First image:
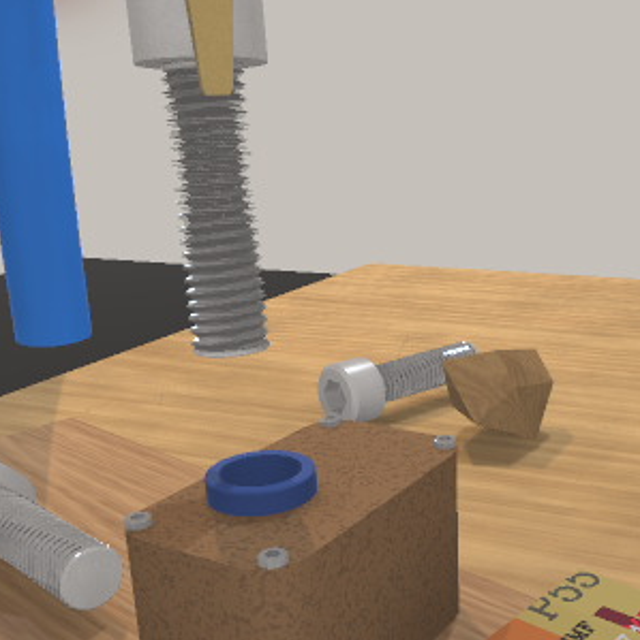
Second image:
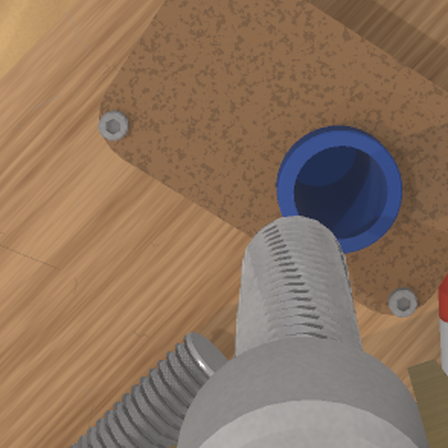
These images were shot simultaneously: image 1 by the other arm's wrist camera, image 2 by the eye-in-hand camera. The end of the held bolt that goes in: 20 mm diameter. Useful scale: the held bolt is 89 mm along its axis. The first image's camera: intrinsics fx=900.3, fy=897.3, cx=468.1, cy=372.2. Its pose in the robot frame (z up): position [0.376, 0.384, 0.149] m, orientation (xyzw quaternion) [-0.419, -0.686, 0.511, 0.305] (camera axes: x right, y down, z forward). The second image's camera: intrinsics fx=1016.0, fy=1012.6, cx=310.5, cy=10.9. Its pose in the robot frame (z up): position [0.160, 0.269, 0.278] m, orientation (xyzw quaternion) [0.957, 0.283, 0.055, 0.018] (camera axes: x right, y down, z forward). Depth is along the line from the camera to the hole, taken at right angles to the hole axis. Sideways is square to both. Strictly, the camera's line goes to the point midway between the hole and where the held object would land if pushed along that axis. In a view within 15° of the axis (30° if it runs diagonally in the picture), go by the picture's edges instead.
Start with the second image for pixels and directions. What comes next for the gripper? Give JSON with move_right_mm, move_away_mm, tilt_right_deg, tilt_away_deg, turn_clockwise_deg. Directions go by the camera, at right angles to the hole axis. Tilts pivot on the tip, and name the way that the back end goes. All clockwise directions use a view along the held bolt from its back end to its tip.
{"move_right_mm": 14.1, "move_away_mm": -2.0, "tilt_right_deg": 4, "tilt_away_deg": 0, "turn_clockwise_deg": 0}
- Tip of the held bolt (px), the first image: (231, 350)
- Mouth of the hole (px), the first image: (260, 469)
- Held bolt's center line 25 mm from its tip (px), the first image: (221, 253)
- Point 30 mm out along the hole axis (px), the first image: (251, 356)
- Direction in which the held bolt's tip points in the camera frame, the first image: [0.04, 0.97, 0.23]
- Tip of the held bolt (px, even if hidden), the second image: (294, 264)
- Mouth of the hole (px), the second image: (340, 192)
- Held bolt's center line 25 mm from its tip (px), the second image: (296, 315)
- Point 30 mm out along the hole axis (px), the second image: (360, 230)
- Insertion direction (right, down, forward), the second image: [-0.09, -0.07, 0.99]
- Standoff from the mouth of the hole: 28 mm
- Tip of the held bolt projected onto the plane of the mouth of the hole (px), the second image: (284, 223)
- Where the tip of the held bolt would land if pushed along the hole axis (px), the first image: (241, 452)
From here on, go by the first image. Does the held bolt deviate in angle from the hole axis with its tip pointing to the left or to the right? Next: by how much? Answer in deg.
1° right
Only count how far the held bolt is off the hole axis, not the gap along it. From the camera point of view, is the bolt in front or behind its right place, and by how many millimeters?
Behind, 13 mm
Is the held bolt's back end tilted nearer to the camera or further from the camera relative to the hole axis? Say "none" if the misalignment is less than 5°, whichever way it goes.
none
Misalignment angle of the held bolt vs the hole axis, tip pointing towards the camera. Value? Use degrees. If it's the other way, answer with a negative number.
+4
